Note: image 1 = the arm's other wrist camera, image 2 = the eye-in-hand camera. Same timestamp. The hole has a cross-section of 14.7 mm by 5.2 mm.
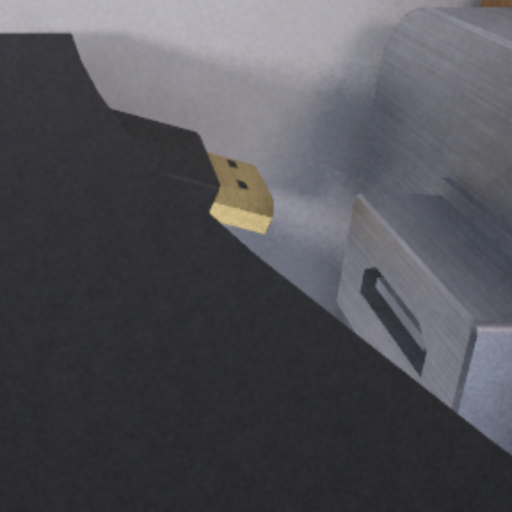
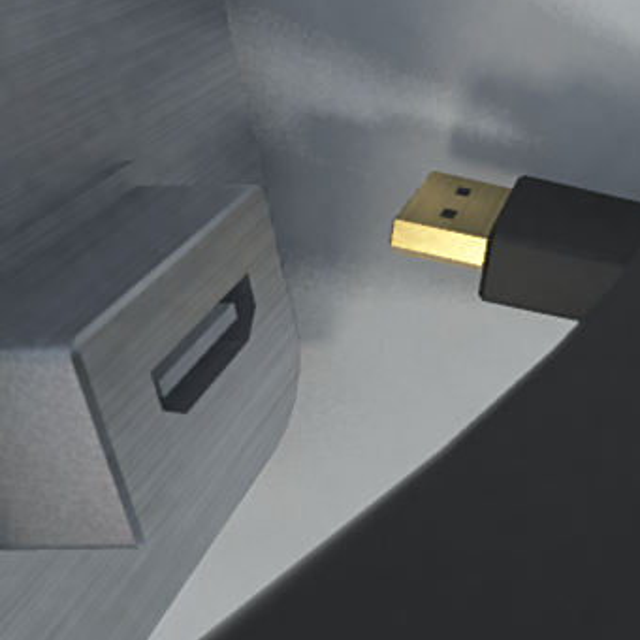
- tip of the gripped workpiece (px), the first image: (259, 194)
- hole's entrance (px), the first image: (391, 312)
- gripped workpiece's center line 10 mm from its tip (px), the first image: (193, 177)
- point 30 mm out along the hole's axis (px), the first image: (120, 307)
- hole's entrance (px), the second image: (211, 346)
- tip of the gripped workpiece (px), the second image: (410, 213)
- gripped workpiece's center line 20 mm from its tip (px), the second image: (605, 256)
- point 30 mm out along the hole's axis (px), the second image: (607, 342)
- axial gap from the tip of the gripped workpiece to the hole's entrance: 7 mm
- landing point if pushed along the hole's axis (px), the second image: (339, 213)
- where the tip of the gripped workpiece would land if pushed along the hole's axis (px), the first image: (308, 195)
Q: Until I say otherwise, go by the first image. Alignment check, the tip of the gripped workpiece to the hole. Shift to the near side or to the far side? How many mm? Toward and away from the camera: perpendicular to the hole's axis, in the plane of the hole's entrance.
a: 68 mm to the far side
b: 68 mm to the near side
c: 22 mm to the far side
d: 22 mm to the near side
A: d
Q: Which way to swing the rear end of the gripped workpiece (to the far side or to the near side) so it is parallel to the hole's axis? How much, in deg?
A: far side, 7°
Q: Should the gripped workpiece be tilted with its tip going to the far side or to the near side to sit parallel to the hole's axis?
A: near side
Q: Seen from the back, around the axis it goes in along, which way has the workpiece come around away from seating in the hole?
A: Clockwise
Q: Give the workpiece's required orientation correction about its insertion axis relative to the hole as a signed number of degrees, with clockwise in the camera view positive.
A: -3°
